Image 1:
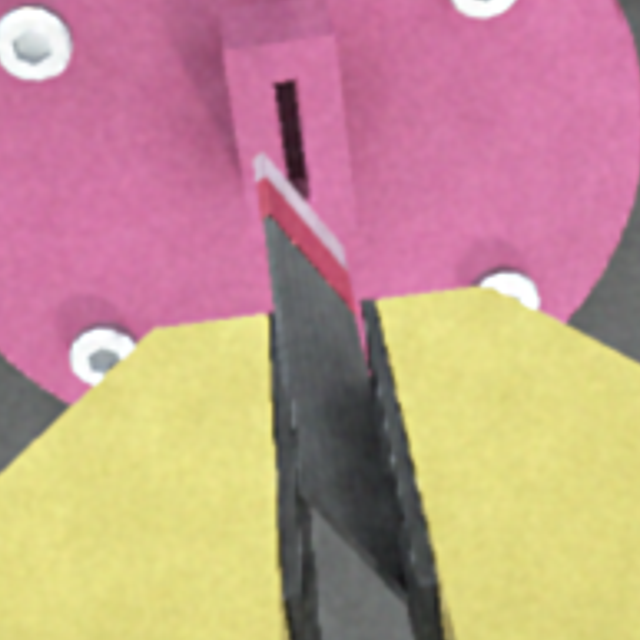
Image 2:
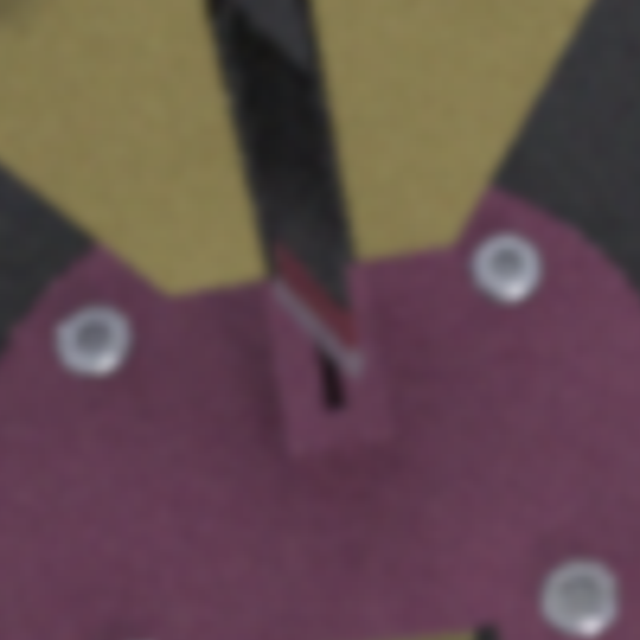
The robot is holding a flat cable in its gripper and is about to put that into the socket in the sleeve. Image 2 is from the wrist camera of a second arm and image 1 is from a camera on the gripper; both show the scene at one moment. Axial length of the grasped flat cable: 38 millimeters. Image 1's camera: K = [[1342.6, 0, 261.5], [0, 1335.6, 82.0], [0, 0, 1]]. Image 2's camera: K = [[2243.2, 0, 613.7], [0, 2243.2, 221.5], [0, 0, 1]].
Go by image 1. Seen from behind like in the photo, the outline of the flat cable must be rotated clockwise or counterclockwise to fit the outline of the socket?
clockwise

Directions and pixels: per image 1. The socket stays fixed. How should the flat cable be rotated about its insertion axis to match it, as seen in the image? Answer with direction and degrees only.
clockwise 29 degrees

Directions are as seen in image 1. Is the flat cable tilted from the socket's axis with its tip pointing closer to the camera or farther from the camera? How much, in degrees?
4° farther

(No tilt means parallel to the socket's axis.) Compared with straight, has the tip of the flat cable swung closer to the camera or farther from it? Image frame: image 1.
farther

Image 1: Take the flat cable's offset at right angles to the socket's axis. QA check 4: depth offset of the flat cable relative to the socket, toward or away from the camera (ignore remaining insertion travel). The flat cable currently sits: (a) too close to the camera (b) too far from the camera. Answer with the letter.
b

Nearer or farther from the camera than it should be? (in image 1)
farther

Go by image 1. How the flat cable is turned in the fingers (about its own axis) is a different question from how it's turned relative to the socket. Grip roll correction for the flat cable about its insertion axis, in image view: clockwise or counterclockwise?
clockwise

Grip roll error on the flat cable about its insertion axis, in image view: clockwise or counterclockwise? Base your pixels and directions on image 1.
counterclockwise
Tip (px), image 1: (298, 203)
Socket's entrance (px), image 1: (292, 144)
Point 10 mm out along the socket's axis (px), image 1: (302, 209)
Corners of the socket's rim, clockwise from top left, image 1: (273, 84), (294, 81), (311, 201), (290, 204)
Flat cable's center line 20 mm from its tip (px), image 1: (324, 347)
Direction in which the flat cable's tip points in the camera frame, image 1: [-0.06, -0.38, 0.92]
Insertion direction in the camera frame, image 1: [-0.05, -0.44, 0.90]
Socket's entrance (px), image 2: (325, 351)
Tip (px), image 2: (320, 336)
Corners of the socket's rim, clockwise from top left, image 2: (306, 296), (325, 293), (345, 406), (325, 410)
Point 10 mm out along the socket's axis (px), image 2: (315, 294)
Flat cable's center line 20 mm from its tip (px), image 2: (297, 196)
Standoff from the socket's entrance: 6.1 mm
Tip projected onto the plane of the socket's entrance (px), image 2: (326, 369)
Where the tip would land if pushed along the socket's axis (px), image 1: (292, 163)
